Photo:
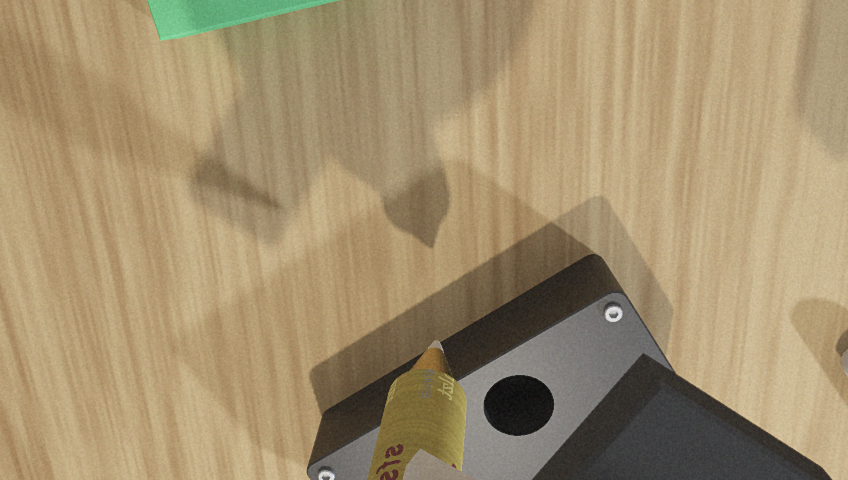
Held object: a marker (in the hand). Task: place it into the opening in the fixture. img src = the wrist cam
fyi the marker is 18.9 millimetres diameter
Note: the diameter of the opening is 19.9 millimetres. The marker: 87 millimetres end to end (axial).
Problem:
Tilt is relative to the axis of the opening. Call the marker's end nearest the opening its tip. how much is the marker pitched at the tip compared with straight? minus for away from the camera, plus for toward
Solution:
+5°

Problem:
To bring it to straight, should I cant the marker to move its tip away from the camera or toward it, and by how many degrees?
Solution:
Tip away from the camera, 5°

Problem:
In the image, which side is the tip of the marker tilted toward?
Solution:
Right

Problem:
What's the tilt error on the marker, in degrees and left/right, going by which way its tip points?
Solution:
5° right

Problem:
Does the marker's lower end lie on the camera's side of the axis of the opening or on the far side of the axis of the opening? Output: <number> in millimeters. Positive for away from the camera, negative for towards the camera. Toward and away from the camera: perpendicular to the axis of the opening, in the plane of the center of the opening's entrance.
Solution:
-22.2

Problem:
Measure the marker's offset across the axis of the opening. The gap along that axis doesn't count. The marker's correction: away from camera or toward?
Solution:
Away from the camera.

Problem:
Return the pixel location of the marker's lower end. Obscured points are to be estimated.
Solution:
(436, 343)

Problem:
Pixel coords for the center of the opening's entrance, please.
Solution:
(518, 405)

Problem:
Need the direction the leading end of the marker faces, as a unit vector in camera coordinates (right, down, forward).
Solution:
[0.11, -0.42, 0.90]

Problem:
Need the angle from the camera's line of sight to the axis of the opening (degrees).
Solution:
34°

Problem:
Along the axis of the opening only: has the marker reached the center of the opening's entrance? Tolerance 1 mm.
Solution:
Yes

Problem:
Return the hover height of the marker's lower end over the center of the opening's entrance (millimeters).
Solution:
0.3 mm

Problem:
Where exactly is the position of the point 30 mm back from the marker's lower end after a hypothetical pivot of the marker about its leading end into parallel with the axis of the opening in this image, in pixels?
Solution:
(435, 405)

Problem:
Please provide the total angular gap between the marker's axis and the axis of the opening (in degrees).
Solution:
8°
